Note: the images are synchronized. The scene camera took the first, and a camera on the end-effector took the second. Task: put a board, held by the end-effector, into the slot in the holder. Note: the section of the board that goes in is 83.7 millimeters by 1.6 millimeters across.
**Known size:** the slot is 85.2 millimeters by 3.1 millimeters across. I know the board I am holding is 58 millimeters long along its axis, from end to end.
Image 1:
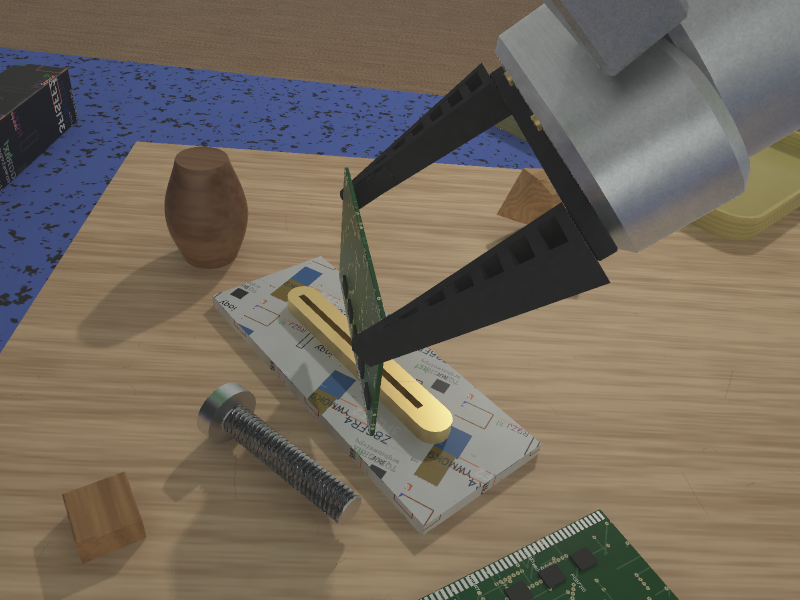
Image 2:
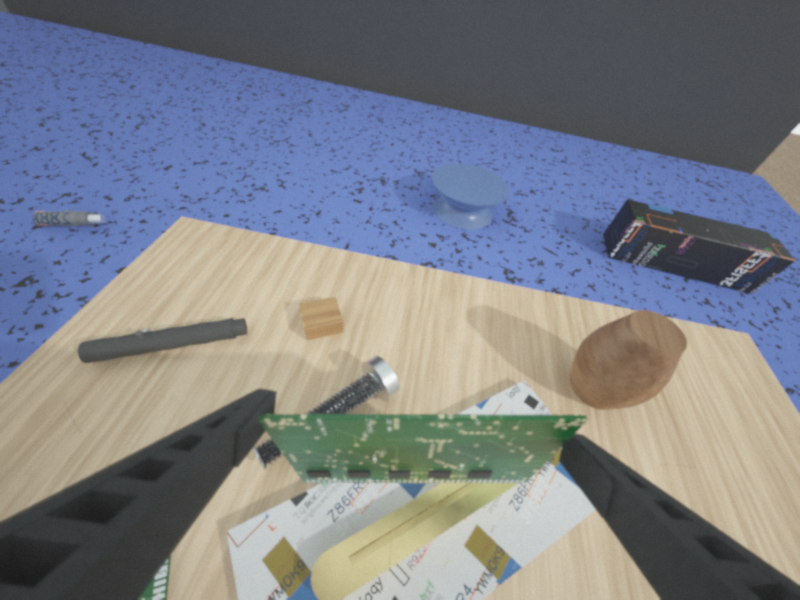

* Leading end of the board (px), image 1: (354, 348)
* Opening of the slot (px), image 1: (355, 346)
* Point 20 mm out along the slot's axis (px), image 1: (358, 310)
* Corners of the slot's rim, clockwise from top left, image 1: (299, 297), (304, 294), (422, 404), (416, 408)
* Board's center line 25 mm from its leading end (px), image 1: (358, 304)
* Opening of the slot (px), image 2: (448, 500)
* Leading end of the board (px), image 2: (414, 480)
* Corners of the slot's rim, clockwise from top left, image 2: (350, 555), (522, 449), (527, 456), (353, 565)
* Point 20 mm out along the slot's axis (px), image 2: (460, 488)
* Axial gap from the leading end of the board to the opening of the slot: 14 mm
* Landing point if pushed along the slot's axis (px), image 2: (410, 489)
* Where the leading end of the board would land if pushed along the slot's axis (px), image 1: (353, 372)
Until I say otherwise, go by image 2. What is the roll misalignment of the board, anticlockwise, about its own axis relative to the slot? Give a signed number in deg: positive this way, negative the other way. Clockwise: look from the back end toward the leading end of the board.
-27.8
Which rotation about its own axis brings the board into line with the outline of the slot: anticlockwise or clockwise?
Anticlockwise
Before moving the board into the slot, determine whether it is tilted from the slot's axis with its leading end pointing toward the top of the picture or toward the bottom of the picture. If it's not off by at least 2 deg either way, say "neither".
neither
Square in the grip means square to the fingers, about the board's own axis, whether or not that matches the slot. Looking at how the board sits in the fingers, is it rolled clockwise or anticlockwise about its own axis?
Anticlockwise
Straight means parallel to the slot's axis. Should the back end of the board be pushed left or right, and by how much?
Right, 6.0°
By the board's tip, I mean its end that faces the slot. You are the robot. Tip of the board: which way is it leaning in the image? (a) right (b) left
a
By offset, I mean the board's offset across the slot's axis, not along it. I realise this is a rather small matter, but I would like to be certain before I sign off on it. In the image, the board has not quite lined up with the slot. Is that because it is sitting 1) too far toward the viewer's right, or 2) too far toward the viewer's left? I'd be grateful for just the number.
2
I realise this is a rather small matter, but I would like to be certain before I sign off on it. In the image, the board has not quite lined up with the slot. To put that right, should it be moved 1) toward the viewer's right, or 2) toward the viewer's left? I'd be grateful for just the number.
1
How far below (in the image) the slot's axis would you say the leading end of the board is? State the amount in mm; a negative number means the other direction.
-4
